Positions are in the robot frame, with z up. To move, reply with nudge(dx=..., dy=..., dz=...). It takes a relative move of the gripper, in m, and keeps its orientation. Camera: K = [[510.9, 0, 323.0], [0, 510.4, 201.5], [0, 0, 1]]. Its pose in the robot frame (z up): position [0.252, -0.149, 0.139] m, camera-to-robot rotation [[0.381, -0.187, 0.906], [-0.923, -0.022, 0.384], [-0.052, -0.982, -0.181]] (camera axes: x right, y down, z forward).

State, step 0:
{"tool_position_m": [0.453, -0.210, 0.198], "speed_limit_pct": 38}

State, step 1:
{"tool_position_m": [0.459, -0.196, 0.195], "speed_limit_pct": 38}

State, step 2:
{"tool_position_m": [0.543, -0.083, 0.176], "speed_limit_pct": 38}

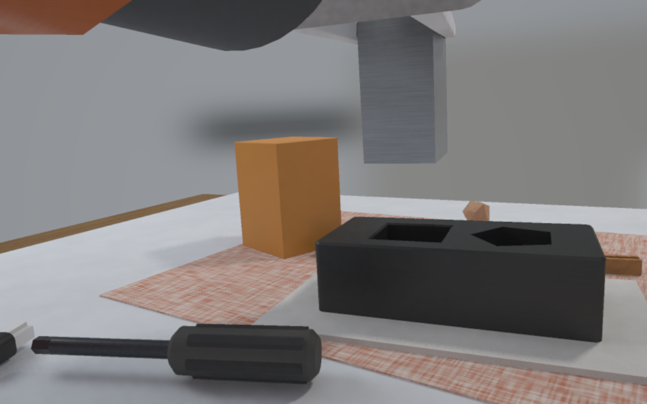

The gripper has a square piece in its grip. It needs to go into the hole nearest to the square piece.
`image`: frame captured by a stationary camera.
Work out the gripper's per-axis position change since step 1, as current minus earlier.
[0.084, 0.113, -0.019]
